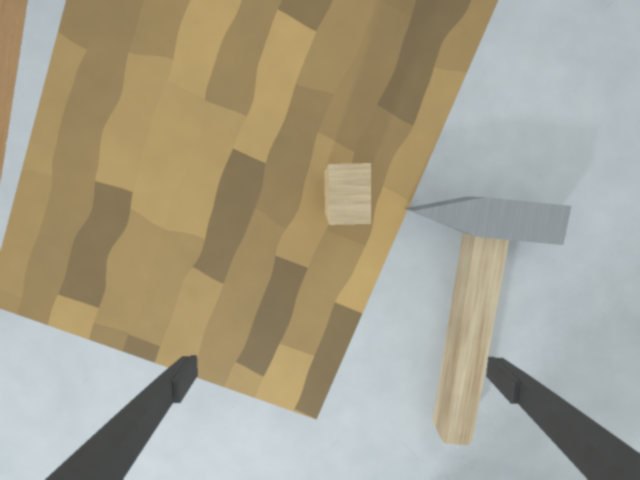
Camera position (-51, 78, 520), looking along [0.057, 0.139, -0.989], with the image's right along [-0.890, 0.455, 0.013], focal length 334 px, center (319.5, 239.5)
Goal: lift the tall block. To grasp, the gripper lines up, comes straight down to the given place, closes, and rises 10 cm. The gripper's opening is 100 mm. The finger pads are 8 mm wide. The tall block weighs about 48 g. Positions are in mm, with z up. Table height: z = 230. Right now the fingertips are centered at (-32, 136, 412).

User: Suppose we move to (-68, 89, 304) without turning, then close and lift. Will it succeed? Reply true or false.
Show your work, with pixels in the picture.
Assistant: Open fingertips: (268, 191) and (424, 193)
Their height above the table: 74 mm
Way in: clear.
The fingers overlap it by 22 mm from their tips.
Width at the pads: 23 mm
Once gripped, the pads press on it head-on.
Weight: about 48 g
Center of mass: (343, 193), 1 mm horizontally from the middle of where it's gripped
The pads can hold that.
Answer: true

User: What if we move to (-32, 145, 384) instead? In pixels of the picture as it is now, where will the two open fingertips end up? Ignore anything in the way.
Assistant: (231, 349) and (462, 350)

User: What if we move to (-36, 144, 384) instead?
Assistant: (238, 342) and (470, 343)

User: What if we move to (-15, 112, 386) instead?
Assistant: (155, 302) and (395, 304)

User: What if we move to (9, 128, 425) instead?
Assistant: (57, 422) and (380, 423)

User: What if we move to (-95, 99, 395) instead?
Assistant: (314, 184) and (583, 187)

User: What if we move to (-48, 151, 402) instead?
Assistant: (264, 367) and (528, 368)
